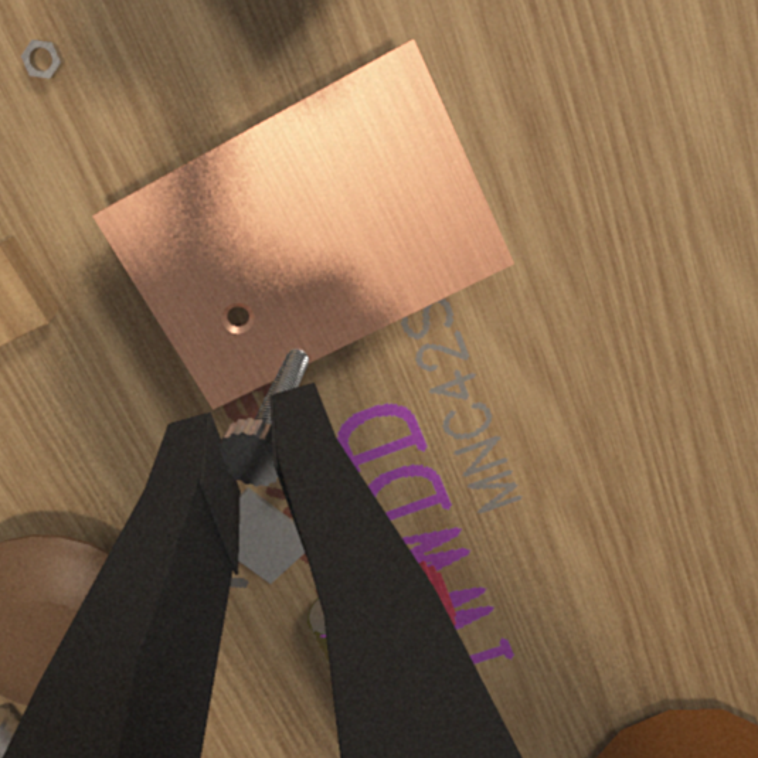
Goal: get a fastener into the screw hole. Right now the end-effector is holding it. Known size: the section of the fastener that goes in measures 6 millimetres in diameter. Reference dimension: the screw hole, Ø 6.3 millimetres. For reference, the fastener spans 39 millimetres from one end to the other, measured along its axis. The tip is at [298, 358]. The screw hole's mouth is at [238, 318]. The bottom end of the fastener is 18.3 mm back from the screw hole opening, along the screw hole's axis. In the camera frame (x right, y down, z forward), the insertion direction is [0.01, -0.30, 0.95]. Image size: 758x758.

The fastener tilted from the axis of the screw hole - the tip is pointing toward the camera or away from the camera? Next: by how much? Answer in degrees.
toward, 9 degrees
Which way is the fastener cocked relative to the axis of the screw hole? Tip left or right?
right
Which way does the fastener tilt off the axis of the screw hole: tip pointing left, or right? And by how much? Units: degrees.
right, 19 degrees
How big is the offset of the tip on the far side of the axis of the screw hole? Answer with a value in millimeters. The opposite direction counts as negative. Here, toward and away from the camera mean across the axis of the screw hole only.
+4.5
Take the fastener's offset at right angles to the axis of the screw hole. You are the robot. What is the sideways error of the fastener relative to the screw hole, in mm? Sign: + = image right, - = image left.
+15.5 mm
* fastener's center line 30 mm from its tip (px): [263, 431]
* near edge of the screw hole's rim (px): [237, 307]
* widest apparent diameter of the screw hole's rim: 23 px
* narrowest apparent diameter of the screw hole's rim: 21 px
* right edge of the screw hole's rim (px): [249, 317]
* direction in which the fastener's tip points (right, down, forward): [0.33, -0.43, 0.84]
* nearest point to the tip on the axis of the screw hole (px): [236, 344]
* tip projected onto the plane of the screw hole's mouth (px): [293, 330]
